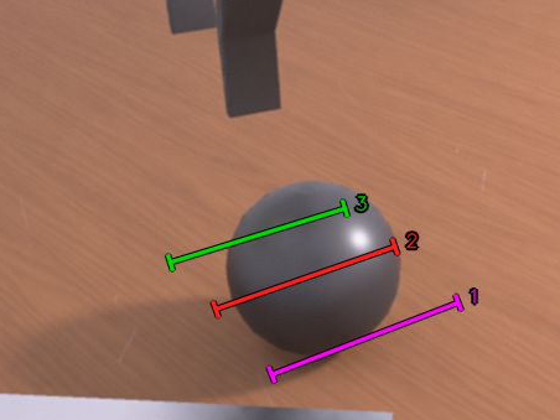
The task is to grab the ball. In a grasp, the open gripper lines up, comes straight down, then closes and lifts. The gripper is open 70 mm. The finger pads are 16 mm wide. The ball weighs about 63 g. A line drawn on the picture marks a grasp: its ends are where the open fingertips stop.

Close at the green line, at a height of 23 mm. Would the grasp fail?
Yes
